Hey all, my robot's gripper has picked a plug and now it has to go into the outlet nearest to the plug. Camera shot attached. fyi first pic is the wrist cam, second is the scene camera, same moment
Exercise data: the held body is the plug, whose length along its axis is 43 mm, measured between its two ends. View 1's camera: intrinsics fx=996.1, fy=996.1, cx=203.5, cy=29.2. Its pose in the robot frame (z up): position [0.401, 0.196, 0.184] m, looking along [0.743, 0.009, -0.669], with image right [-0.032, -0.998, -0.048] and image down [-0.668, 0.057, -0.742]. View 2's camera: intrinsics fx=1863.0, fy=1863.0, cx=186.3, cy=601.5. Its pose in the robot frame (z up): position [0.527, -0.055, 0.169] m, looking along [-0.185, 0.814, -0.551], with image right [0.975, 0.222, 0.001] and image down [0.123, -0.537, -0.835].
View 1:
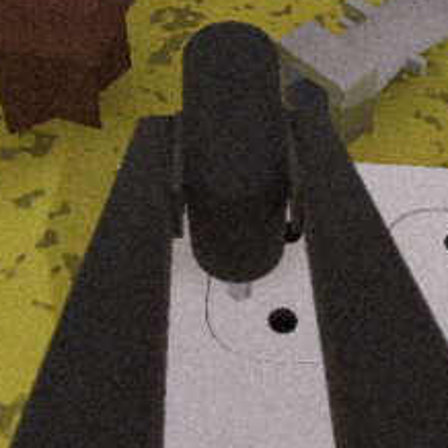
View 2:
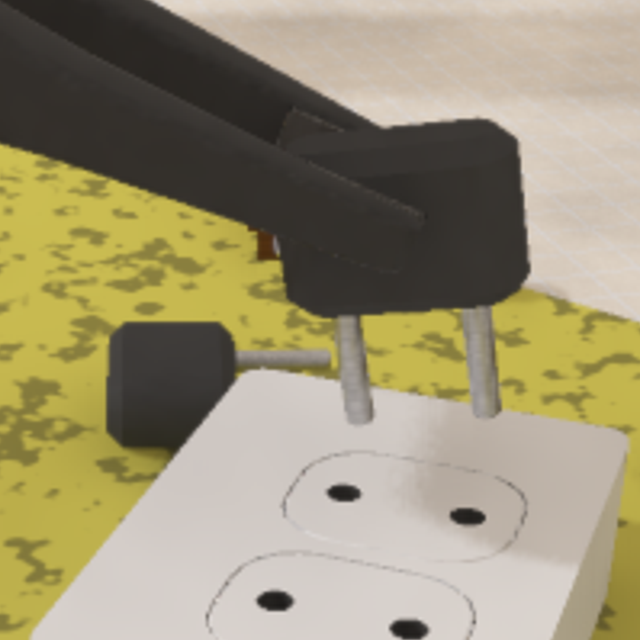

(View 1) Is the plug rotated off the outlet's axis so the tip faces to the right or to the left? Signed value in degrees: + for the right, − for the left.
0
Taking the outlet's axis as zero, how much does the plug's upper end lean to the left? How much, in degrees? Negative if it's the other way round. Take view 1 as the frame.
0
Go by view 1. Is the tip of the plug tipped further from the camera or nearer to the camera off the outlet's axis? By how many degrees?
11° further
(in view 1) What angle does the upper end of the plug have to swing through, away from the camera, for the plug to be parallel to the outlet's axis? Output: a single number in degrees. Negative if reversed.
11
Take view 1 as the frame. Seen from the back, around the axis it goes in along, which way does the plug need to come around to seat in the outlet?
Clockwise
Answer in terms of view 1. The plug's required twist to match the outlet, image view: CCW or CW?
CW
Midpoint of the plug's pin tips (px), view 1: (237, 238)
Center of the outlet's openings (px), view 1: (285, 274)
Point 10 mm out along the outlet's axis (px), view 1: (286, 242)
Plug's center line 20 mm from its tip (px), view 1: (235, 184)
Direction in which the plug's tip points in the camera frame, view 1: [0.05, 0.61, 0.79]
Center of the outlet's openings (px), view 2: (405, 504)
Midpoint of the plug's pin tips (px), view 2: (423, 417)
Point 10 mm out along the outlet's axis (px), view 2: (409, 445)
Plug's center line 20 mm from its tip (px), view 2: (407, 293)
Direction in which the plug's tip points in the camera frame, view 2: [0.18, 0.85, 0.50]
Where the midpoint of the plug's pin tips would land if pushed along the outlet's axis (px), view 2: (418, 477)
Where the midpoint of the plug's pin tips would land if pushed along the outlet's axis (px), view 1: (239, 272)
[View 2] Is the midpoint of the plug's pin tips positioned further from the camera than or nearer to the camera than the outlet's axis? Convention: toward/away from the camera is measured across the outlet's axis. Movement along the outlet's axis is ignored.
Further
